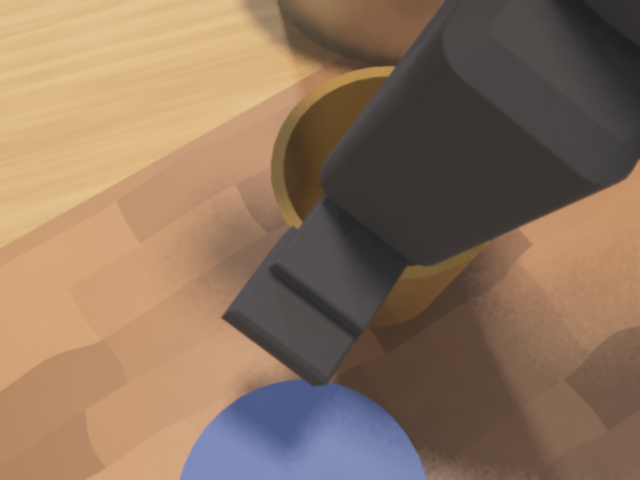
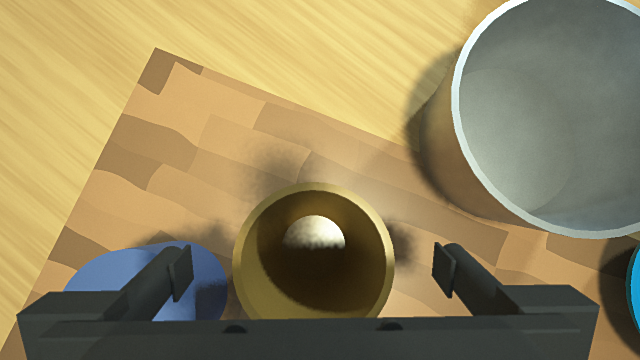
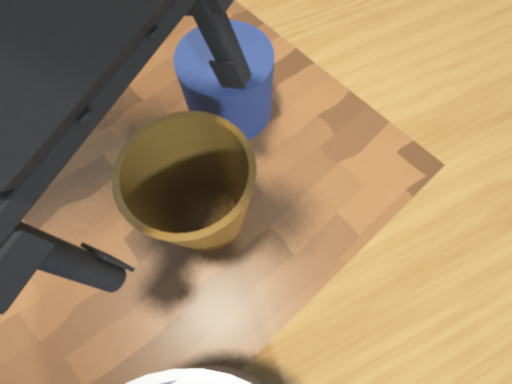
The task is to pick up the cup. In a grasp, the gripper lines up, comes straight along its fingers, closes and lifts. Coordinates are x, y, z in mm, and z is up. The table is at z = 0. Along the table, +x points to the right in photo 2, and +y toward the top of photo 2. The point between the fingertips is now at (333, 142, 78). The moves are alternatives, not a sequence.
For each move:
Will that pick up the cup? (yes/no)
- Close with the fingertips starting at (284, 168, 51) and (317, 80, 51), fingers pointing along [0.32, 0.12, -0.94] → no
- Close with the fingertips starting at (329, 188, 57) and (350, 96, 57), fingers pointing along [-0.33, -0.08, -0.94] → yes
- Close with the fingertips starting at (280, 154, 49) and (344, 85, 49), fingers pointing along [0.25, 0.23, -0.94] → no
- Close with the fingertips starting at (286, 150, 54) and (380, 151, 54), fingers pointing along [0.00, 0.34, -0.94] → yes
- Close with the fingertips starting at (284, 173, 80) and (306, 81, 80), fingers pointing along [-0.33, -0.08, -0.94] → no
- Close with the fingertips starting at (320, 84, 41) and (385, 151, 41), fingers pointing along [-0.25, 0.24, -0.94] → no
